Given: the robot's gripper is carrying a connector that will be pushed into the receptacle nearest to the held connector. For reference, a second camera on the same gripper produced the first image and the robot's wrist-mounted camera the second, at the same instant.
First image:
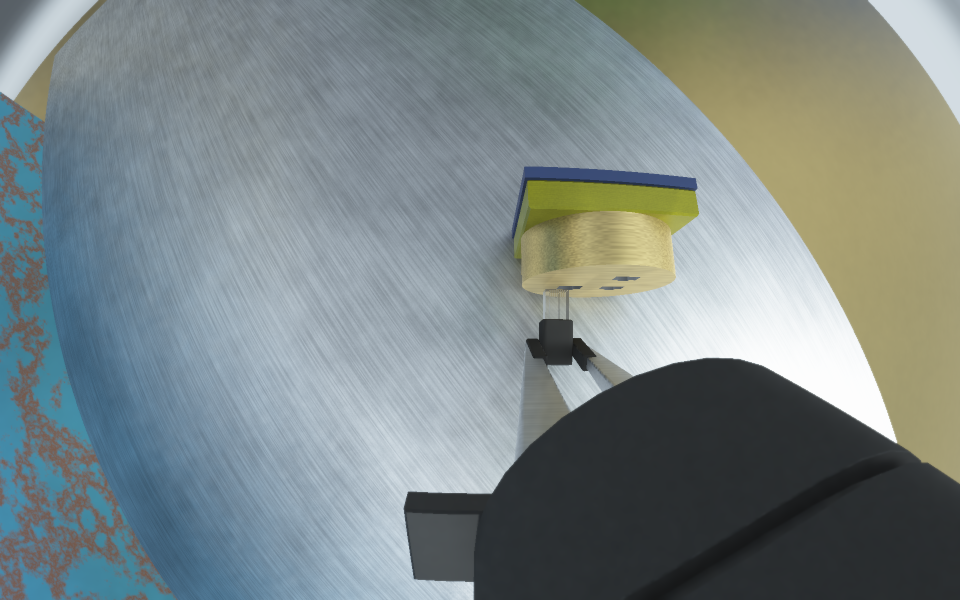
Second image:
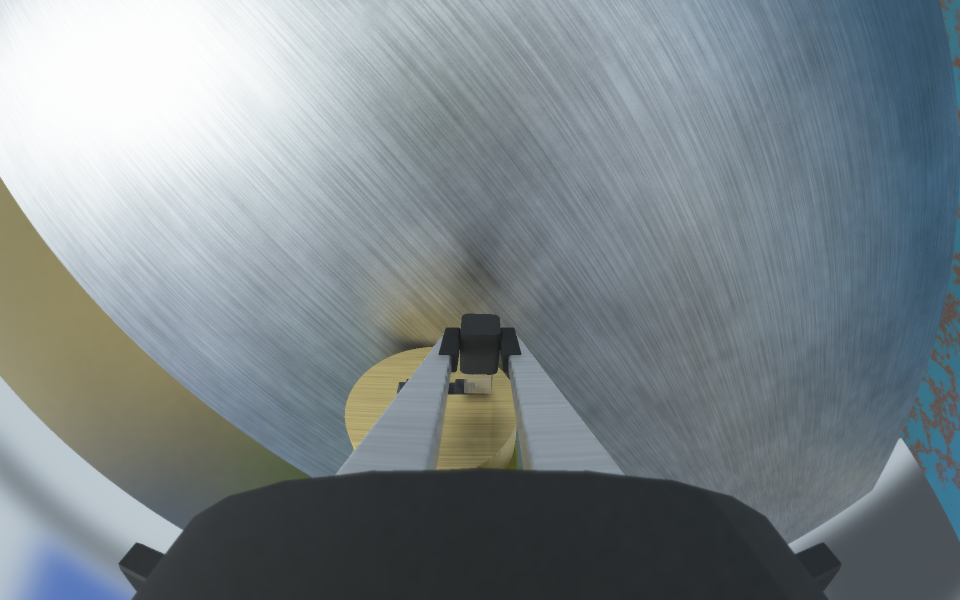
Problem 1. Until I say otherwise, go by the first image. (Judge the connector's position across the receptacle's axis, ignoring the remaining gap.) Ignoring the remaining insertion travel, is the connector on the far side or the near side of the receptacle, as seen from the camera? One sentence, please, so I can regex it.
It is on the near side.

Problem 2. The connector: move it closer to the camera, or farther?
Farther

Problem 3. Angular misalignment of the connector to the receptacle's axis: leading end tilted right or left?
Right

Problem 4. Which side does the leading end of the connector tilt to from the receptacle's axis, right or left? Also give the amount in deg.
2 degrees right
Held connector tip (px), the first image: (555, 290)
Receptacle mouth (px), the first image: (569, 287)
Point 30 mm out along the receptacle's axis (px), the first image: (571, 347)
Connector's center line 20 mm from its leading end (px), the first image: (555, 331)
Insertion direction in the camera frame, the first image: [0.00, -0.99, 0.17]
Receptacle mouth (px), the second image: (461, 388)
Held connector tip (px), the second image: (477, 388)
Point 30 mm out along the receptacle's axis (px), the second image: (458, 336)
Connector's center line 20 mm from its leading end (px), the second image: (479, 355)
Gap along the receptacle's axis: 2 mm
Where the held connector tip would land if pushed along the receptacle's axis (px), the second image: (477, 391)
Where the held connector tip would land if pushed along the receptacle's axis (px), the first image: (555, 286)

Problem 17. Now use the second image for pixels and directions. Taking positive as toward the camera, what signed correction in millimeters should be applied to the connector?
-2 mm

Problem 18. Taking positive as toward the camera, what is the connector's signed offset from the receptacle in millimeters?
+2 mm

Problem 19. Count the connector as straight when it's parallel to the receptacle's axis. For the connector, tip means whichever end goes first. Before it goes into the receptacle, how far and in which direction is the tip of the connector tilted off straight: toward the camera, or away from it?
2° away from the camera

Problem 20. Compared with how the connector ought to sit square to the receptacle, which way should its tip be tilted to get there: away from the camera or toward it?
Toward it
